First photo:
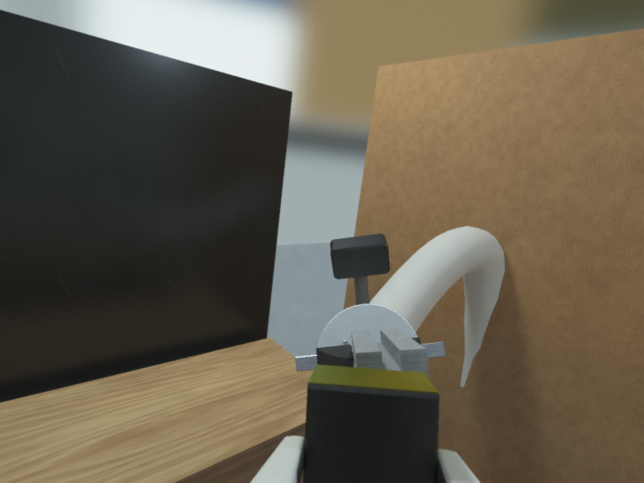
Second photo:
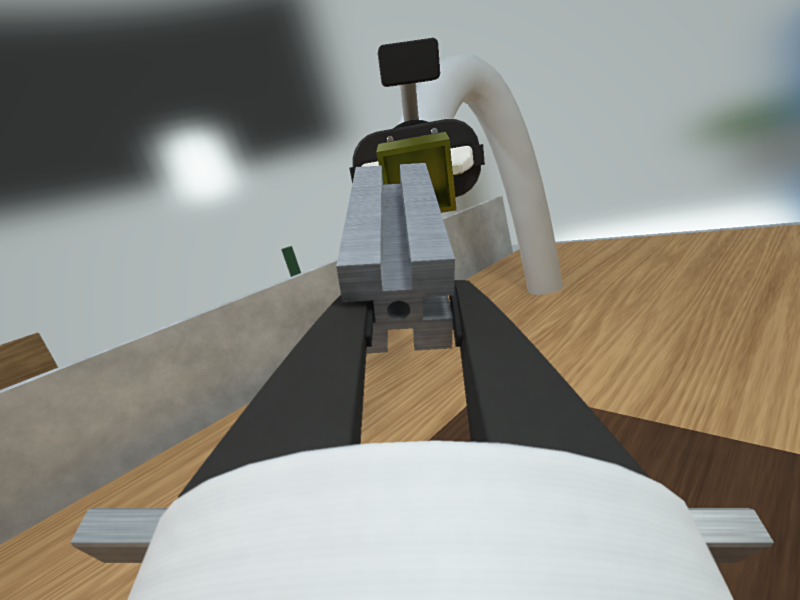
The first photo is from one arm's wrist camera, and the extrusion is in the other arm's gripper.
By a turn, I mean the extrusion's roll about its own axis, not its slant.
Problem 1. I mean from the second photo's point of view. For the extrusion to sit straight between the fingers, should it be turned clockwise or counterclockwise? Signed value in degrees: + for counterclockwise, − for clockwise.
-3
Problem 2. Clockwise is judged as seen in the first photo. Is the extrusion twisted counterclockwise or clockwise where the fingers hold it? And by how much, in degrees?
3° clockwise
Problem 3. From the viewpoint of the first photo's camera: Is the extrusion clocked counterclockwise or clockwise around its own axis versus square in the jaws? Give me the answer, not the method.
clockwise
